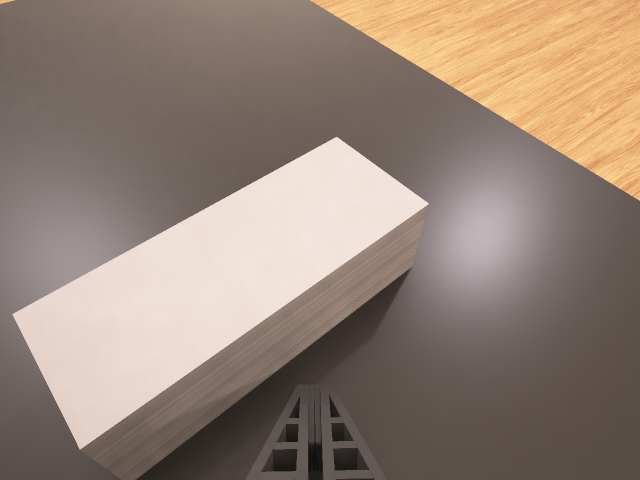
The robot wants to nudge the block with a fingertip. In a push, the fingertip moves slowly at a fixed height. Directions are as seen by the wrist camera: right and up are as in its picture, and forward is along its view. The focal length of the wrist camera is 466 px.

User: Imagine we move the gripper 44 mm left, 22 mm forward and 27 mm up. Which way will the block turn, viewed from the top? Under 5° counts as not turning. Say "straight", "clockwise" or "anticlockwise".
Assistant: clockwise

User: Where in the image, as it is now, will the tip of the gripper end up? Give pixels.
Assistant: (205, 311)

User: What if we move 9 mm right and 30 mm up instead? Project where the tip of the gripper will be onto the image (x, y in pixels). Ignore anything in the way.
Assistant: (340, 312)
